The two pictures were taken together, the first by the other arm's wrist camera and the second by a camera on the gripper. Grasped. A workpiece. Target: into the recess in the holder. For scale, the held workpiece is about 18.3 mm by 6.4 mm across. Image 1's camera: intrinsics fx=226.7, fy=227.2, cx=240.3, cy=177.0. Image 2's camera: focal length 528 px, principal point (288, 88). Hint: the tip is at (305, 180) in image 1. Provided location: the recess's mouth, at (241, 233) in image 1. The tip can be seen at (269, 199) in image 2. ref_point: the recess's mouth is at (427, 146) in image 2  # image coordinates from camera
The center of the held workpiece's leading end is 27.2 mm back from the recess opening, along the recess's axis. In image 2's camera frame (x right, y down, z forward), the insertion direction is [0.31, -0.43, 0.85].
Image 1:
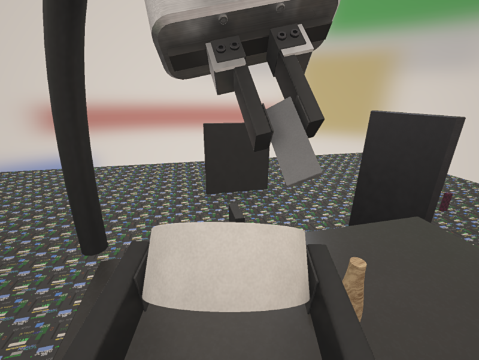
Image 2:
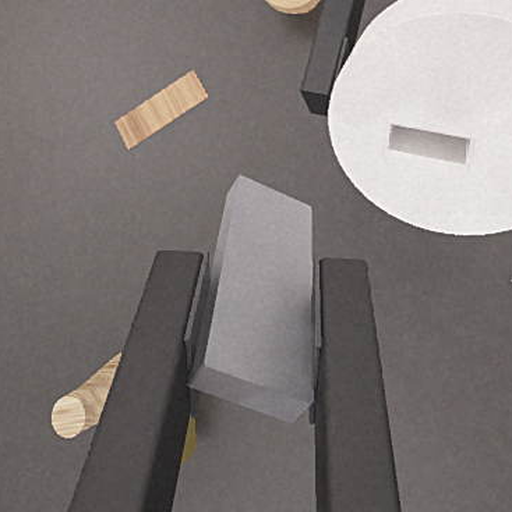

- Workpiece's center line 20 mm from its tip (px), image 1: (291, 146)
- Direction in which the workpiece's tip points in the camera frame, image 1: [0.27, 0.91, -0.31]
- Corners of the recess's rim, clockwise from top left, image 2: (390, 126), (470, 141), (465, 167), (386, 151)
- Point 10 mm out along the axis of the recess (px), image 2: (423, 168)
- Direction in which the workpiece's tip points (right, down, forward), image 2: [0.03, -0.46, 0.89]
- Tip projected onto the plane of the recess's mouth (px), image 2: (303, 139)
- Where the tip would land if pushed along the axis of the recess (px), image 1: (309, 235)
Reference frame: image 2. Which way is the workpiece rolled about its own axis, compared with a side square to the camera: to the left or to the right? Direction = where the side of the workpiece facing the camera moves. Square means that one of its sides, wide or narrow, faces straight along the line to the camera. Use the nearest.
Right
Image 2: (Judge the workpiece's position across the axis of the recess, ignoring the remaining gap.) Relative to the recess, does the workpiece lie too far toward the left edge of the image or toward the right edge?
It lies too far toward the left edge.
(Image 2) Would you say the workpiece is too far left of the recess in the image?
Yes
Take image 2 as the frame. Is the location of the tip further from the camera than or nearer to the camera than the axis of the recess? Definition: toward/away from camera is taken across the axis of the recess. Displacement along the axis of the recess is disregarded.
Further
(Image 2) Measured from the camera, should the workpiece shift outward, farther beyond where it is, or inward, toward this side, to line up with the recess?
Inward
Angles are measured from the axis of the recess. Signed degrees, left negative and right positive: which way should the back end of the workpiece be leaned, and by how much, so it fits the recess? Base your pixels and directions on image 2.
-16°
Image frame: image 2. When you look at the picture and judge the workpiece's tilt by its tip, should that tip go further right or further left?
The tip should go further right.
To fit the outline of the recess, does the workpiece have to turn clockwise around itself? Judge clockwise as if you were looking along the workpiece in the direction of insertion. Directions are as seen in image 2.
No
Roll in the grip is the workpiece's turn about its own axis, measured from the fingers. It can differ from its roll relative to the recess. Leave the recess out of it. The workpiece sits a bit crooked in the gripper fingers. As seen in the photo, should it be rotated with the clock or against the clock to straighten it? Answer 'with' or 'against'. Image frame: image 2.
against
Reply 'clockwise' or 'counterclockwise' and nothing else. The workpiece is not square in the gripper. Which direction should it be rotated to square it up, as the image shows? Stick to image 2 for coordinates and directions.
counterclockwise
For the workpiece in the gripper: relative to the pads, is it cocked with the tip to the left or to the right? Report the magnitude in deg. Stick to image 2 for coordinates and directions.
0°
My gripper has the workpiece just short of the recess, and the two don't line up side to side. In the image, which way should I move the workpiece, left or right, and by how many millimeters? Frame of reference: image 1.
Left, 31.0 mm
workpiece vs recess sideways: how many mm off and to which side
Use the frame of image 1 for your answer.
31.0 mm, right
